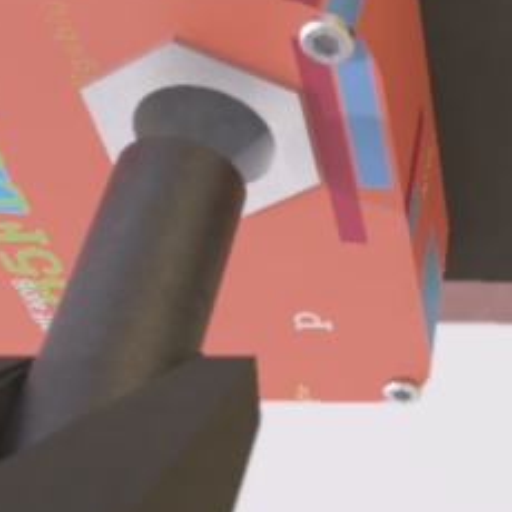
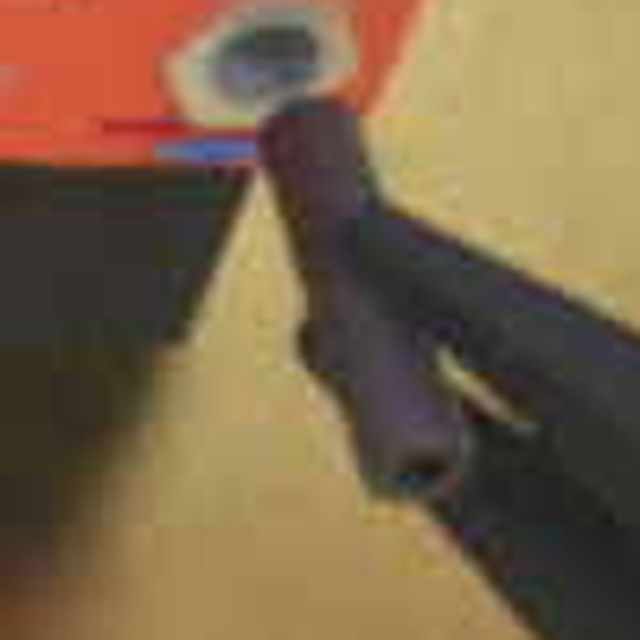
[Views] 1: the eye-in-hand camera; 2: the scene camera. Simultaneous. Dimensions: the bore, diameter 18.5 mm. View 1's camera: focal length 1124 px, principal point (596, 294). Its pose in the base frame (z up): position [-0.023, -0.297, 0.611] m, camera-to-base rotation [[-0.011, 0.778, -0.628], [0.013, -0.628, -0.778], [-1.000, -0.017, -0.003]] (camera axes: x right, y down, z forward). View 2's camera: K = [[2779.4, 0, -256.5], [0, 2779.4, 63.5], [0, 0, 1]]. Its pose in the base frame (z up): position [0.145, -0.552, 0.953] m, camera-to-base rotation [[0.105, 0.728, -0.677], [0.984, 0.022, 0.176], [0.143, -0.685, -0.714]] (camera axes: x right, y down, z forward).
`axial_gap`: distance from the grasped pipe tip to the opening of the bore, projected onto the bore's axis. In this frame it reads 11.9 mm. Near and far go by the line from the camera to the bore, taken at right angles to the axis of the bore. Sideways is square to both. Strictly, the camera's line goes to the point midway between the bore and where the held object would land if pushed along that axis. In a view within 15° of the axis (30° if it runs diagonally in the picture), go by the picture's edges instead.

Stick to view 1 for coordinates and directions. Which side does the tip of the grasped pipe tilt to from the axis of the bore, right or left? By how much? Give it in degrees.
0°
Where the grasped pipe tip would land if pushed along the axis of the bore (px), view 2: (287, 71)

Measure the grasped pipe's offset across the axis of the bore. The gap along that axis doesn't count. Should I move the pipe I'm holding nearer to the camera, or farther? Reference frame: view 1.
I should move it farther.

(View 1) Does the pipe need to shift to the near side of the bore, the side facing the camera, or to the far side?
far
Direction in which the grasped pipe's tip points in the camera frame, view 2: [-0.11, -0.72, 0.68]
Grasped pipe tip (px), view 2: (306, 129)
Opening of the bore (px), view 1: (205, 138)
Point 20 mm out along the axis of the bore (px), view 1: (167, 253)

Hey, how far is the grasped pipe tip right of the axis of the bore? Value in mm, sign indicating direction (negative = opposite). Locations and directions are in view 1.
-1.0

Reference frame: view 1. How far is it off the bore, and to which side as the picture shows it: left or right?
1.0 mm to the left
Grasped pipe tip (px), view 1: (182, 182)
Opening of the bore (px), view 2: (264, 66)
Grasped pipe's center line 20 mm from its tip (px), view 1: (137, 311)
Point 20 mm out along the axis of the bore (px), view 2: (295, 165)
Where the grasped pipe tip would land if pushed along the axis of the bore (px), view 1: (204, 116)
